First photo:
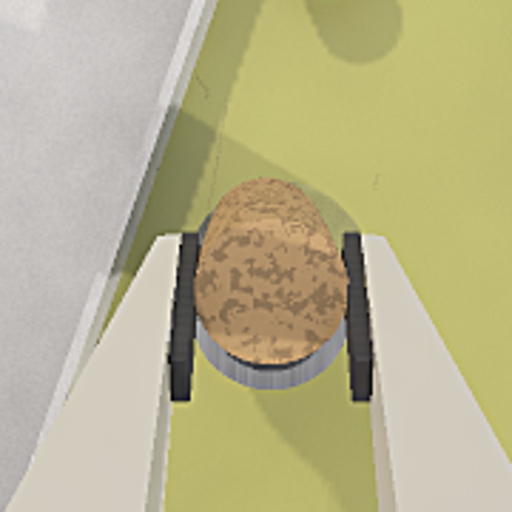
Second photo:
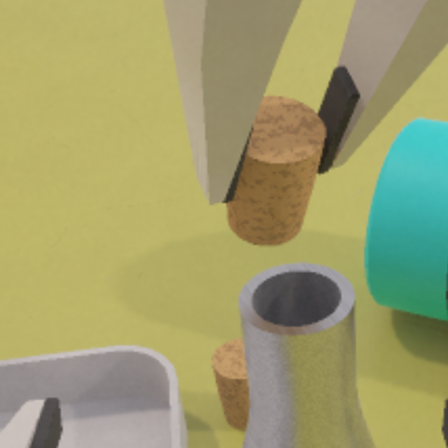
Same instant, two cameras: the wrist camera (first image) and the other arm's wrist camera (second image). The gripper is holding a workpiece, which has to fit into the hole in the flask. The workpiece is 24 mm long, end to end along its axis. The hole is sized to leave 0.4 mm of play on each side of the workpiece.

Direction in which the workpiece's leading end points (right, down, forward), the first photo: [-0.03, -0.27, 0.96]
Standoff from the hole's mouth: 12.9 mm
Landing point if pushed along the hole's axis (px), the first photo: (268, 228)
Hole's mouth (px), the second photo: (296, 297)

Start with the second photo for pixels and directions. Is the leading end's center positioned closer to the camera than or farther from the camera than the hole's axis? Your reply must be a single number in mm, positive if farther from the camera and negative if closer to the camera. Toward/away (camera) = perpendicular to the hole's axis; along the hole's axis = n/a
11.1

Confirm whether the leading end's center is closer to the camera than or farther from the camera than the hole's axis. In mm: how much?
Farther, 11.1 mm

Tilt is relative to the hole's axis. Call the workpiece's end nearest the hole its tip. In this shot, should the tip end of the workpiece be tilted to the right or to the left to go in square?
It should be tilted to the right.

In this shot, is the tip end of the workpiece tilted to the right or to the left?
It's tilted to the left.
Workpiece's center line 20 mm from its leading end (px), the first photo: (270, 281)

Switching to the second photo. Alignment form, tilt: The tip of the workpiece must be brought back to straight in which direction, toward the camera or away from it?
The tip must be brought back 13° toward the camera.
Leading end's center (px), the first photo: (265, 232)
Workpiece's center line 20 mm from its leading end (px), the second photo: (273, 144)
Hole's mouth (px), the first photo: (270, 309)
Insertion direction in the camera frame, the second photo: [0.09, 0.74, 0.66]
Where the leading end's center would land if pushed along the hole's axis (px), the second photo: (269, 268)

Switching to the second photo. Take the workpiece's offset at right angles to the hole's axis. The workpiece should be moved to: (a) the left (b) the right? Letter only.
b

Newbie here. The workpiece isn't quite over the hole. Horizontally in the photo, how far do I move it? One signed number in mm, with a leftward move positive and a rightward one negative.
-5.1 mm
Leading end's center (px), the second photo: (264, 218)
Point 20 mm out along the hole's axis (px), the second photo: (290, 216)
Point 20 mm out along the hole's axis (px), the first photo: (266, 325)
